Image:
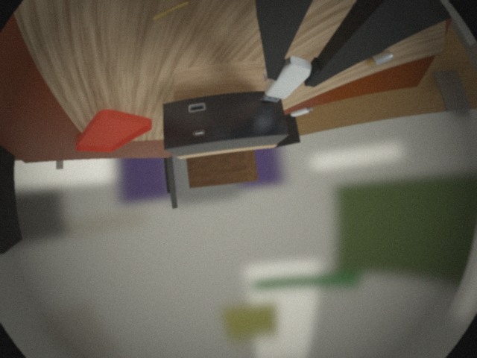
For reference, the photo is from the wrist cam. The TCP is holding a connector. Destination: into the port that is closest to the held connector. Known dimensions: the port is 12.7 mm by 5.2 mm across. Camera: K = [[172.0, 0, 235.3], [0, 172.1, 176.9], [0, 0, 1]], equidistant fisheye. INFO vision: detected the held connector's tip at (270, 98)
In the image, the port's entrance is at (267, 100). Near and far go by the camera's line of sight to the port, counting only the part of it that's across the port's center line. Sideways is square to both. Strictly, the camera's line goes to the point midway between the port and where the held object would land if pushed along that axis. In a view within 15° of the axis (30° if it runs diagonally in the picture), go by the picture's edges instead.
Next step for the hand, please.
Swing the connector's rear end 6.5 degrees left, pivoting on its tip. Roll it 10.3 degrees counterclockwise, as seen from its rear end. Shift the connector 1.3 mm left and 2.2 mm away from the camera. Then slide it straight in.

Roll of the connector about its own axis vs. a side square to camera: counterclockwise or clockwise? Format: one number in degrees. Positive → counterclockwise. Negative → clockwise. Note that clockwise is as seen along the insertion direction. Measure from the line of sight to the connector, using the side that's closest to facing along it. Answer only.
+33.7
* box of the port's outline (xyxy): [260, 97, 275, 103]
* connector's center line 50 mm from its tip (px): (298, 66)
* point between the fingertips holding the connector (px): (290, 77)
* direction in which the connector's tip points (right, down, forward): [-0.15, -0.01, 0.99]
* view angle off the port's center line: 29.8 degrees
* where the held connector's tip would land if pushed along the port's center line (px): (268, 103)
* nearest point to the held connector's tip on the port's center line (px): (269, 96)
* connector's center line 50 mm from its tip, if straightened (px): (289, 62)
